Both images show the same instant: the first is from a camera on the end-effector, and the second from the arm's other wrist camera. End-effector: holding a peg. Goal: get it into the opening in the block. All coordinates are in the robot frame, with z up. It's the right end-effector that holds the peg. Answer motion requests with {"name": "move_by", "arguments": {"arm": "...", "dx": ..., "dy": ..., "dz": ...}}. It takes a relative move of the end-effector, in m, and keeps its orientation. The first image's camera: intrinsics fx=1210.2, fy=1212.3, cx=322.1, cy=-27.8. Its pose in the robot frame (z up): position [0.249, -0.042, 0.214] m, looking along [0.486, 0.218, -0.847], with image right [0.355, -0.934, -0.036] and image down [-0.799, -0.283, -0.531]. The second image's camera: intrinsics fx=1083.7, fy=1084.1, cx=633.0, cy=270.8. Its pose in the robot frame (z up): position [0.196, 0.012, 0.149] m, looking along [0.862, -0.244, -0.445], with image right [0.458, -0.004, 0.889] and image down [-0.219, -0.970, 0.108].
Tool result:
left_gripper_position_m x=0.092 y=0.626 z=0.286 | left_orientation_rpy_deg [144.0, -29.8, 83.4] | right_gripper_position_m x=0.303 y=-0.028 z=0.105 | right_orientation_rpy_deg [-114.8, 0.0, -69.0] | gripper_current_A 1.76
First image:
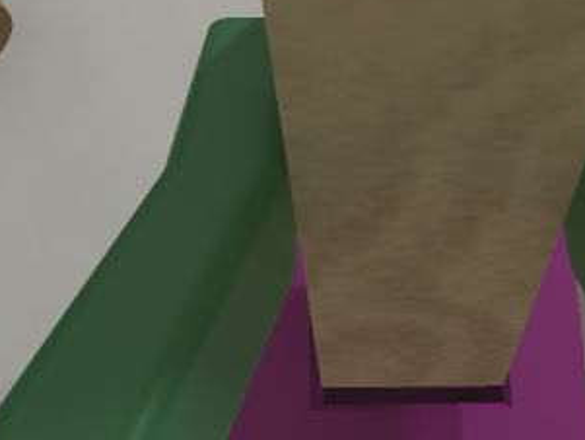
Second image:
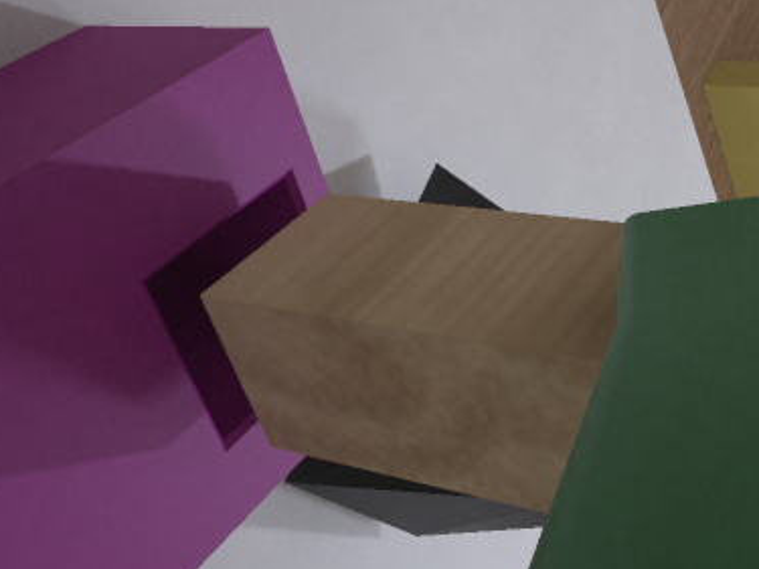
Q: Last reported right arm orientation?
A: [-114.8, 0.0, -69.0]
